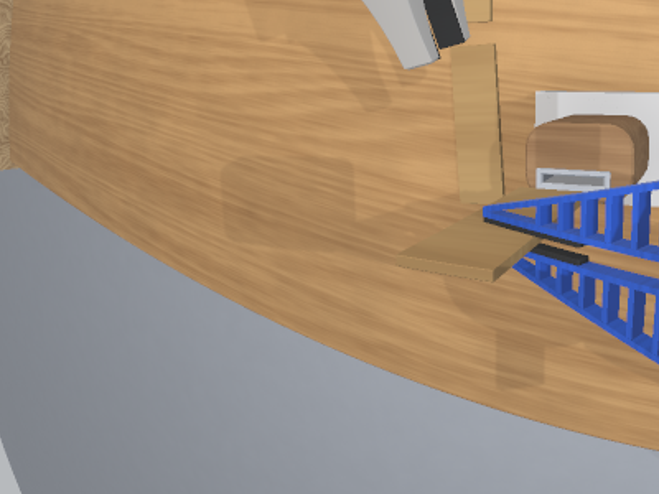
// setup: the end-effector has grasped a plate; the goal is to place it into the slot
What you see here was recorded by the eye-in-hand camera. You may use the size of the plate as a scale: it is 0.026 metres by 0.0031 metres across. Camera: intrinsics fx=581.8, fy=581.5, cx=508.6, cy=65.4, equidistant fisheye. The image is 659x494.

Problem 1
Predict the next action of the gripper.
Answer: It's lined up and straight, so guide it straight in.
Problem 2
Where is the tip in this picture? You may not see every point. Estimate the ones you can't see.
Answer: (553, 193)
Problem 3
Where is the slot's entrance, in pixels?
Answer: (572, 180)
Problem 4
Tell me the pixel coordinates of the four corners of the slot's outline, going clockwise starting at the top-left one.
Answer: (542, 174), (603, 178), (603, 186), (541, 182)
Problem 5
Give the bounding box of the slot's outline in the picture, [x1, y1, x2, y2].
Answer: [541, 174, 603, 186]
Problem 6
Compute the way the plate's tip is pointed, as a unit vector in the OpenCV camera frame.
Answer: [0.37, -0.01, 0.93]
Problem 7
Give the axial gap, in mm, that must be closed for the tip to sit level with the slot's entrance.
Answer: 26.6 mm
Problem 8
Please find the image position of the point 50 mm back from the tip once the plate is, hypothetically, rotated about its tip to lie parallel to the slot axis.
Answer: (502, 227)
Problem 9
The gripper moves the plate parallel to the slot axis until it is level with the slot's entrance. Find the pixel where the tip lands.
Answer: (572, 180)
